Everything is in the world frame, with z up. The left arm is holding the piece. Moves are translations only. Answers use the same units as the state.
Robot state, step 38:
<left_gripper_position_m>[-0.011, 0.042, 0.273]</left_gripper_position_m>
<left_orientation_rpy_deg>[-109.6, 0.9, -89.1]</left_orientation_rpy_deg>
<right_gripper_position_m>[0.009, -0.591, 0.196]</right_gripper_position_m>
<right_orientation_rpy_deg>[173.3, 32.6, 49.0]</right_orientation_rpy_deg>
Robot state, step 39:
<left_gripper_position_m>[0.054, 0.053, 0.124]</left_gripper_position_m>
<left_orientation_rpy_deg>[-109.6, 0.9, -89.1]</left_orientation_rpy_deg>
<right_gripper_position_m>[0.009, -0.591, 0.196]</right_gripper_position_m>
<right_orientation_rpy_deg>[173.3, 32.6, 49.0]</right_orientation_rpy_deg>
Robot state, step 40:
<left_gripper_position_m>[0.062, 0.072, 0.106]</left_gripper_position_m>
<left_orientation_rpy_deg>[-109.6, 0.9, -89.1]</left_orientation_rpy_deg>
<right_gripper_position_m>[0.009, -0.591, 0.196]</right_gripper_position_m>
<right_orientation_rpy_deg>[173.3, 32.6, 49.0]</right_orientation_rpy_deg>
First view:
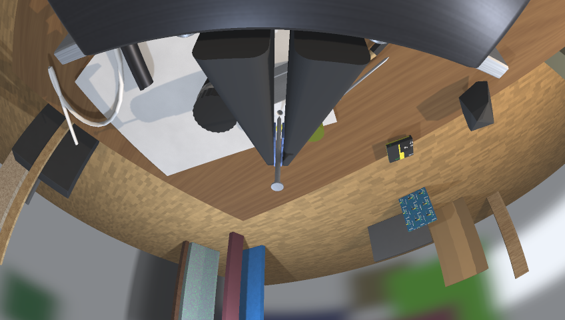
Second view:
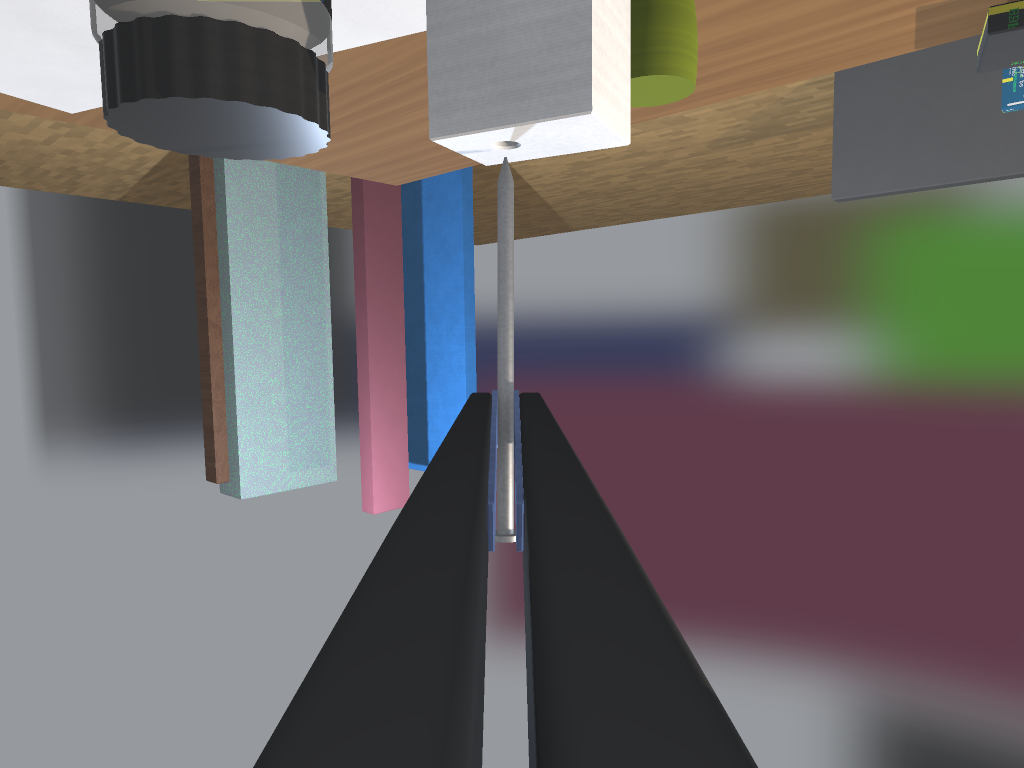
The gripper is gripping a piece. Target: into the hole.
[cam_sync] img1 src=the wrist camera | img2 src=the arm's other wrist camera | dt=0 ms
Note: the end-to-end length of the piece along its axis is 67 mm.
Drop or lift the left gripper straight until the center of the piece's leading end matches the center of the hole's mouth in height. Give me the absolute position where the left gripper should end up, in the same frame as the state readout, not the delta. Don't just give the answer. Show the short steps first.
Now at [0.062, 0.072, 0.106]
Move by [0.000, 0.000, -0.001]
x: 0.062 + 0.000 = 0.062
y: 0.072 + 0.000 = 0.072
z: 0.106 - 0.001 = 0.105
Answer: [0.062, 0.072, 0.105]

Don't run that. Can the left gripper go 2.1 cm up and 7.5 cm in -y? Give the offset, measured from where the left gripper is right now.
[0.000, -0.075, 0.021]

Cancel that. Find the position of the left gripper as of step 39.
[0.054, 0.053, 0.124]
